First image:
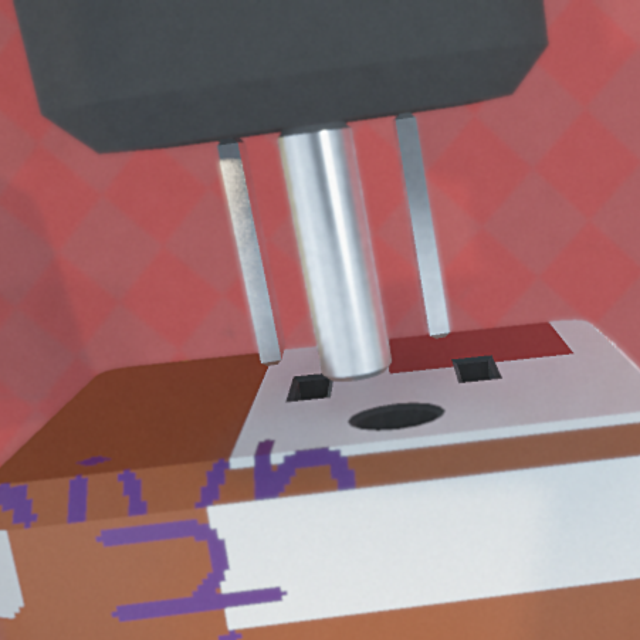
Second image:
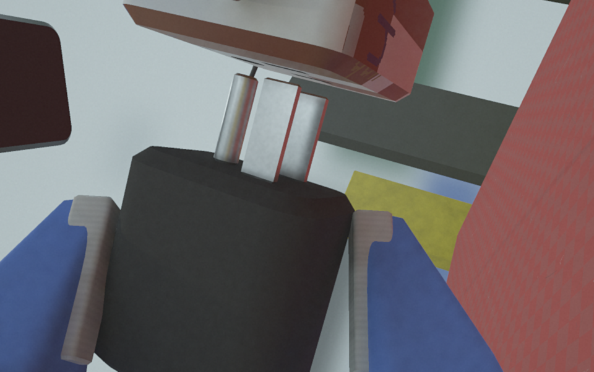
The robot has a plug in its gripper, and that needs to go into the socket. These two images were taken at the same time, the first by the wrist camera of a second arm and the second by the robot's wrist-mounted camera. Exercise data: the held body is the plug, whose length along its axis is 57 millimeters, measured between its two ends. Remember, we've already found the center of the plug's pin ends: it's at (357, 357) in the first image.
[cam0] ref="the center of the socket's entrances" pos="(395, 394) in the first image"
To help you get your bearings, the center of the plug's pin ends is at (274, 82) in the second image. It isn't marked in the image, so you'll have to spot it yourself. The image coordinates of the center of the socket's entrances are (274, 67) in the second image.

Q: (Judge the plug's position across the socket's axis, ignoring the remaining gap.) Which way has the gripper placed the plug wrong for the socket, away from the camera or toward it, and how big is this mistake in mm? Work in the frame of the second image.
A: Toward the camera, 3 mm.
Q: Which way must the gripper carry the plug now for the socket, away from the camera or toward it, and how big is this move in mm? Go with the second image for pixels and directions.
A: Away from the camera, 3 mm.
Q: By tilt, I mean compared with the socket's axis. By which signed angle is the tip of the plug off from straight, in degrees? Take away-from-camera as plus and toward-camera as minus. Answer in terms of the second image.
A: +3°
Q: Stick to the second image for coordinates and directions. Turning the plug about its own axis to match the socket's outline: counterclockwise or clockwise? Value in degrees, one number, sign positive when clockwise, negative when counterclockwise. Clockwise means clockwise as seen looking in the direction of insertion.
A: +2
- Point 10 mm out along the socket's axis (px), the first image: (378, 256)
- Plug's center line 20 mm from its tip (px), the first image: (306, 73)
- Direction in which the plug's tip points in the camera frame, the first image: [0.14, 0.95, 0.28]
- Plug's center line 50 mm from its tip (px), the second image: (208, 338)
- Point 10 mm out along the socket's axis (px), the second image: (261, 120)
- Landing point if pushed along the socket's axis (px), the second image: (277, 67)
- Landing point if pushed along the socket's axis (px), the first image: (361, 391)
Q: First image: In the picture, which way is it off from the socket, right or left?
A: left
